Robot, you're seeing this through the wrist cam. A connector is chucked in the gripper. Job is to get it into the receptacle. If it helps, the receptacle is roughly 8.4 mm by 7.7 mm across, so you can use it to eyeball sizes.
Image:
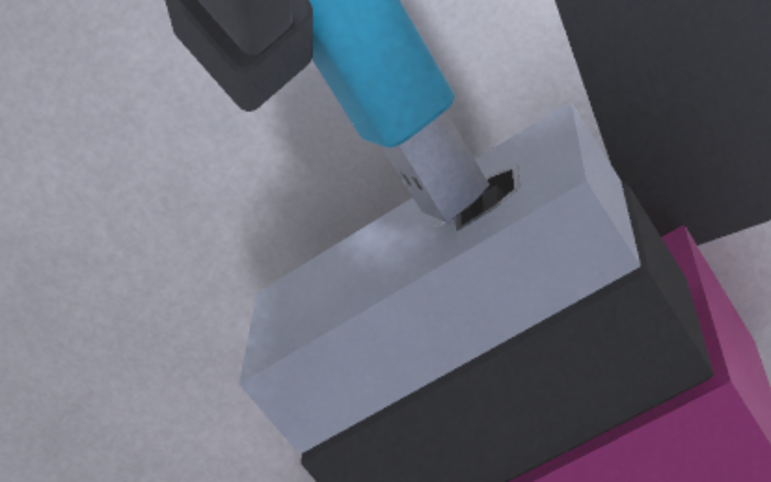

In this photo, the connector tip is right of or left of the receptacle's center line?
left
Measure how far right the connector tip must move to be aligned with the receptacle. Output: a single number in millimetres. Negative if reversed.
3.3
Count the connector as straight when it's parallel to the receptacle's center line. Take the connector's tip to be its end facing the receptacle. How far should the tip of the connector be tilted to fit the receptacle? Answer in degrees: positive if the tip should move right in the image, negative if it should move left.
+3°
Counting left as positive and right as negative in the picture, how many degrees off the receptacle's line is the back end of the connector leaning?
-3°
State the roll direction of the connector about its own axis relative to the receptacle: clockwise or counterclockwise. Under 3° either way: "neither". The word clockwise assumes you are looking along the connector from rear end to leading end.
counterclockwise
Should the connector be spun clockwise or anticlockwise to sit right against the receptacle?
clockwise
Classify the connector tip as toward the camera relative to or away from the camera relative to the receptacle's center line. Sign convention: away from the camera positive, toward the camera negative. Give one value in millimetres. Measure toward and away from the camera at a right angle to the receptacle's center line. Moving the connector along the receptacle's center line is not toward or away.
-0.4
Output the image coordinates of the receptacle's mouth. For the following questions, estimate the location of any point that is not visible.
(487, 195)
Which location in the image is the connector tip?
(458, 200)
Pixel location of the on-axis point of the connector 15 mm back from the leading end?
(396, 99)
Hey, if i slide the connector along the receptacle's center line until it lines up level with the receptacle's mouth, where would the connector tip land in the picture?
(465, 211)
